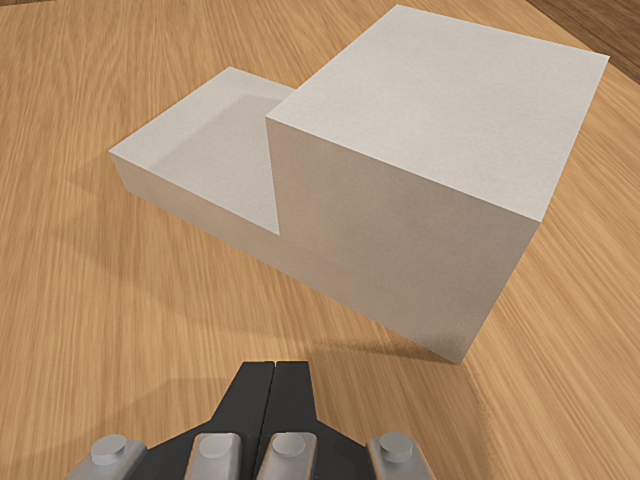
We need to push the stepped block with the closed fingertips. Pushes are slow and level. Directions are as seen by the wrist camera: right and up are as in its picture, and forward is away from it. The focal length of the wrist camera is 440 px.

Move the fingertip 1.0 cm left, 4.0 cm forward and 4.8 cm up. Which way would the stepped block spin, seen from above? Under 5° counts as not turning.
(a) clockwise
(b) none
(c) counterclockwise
a

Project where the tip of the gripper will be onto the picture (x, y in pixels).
(257, 192)

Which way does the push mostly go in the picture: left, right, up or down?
up
